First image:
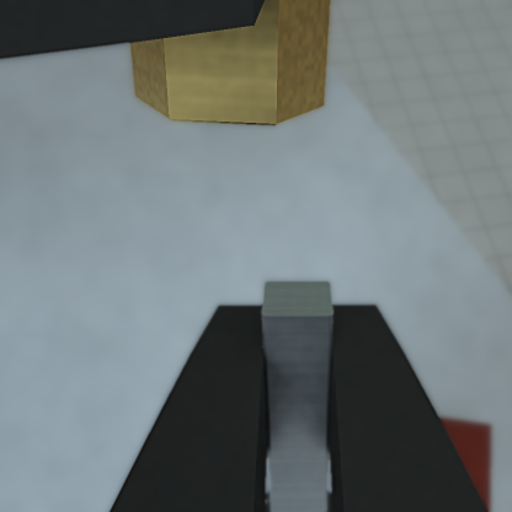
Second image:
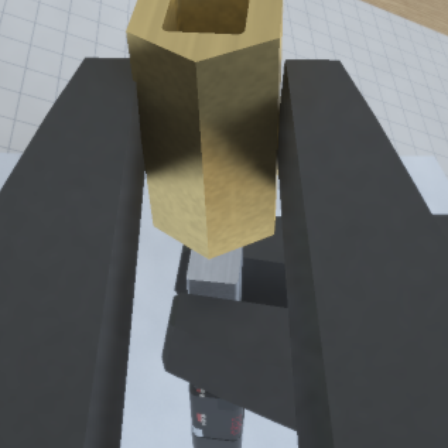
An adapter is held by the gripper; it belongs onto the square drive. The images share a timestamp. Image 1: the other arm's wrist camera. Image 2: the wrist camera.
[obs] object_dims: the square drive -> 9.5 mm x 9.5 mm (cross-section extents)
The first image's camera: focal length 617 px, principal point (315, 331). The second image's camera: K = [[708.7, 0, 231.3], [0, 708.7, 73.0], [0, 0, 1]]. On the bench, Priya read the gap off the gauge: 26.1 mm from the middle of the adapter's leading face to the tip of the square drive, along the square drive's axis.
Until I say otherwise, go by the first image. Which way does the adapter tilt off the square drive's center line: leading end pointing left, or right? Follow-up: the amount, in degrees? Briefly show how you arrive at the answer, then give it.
Leading end at (230, 103)
10 mm back along its center line: (228, 2)
If it were straight, that would be at (224, 2)
The difference has a component of 4.5 px right
At about 9.85 px/mm, that's 4.5 / 9.85 = 0.5 mm
Its back end leans asin(0.5 / 10) = 3° that way, so its leading end points left
Answer: left, 3°
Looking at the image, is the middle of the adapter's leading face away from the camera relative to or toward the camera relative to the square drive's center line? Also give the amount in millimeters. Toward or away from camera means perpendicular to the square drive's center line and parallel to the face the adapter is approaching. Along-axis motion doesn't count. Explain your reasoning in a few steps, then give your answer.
The first image: leading end at (230, 103), square drive at (297, 297)
The second image: leading end at (217, 204), square drive at (215, 259)
Let g be the gap along the axis, d the offset away from the first image's camera, and s the offset to the right in the first image
s ≈ -7.4 mm
In the first image it looks 21.6 mm out along the axis: 0.86 g + 0.51 d + 0.03 s = 21.6
In the second image it looks 0.5 mm across the axis (right is positive): -1.0 d + 0.09 s = 0.5
Solving: g = 26.1 mm, d = -1.2 mm
Answer: toward, 1.2 mm
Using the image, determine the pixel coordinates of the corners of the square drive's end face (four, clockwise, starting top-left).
(264, 280), (330, 280), (333, 315), (261, 316)
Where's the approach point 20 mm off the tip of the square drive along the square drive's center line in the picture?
(296, 153)
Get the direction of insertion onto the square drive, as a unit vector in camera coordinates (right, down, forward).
[-0.01, 0.83, 0.56]
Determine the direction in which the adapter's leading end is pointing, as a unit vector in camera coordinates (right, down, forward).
[-0.05, 0.84, 0.54]
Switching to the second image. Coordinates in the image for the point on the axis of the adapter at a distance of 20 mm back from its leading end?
(212, 108)
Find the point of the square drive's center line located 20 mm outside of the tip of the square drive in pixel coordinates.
(213, 191)
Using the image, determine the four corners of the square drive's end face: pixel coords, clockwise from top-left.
(193, 235), (242, 240), (237, 284), (186, 279)
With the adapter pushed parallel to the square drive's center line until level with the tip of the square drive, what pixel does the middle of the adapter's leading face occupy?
(218, 295)
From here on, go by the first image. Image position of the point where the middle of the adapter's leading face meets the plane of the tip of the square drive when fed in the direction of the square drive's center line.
(243, 303)
